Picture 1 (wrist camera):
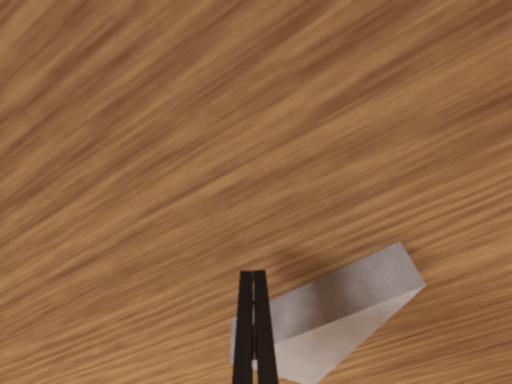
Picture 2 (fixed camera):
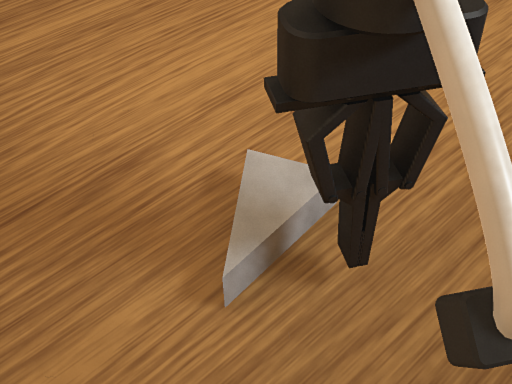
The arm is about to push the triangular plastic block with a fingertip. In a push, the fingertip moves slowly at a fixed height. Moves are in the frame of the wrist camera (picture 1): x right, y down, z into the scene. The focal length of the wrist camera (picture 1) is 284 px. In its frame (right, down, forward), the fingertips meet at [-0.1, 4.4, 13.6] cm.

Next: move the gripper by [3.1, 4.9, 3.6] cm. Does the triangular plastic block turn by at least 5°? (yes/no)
yes

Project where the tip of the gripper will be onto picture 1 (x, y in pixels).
[305, 345]

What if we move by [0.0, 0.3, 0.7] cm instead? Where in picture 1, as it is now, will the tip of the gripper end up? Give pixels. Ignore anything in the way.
[253, 286]

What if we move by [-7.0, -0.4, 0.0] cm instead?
[107, 276]
